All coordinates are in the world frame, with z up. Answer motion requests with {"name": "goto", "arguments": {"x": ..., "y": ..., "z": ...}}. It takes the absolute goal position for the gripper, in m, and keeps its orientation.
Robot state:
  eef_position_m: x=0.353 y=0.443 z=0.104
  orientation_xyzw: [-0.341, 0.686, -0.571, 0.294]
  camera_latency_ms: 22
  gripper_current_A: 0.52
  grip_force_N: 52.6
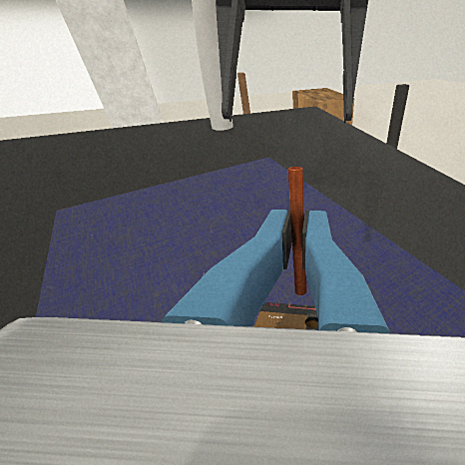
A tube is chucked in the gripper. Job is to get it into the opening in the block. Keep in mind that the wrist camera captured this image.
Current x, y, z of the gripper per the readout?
x=0.353 y=0.443 z=0.104
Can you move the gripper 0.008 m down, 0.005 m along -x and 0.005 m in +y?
{"name": "goto", "arguments": {"x": 0.348, "y": 0.448, "z": 0.096}}
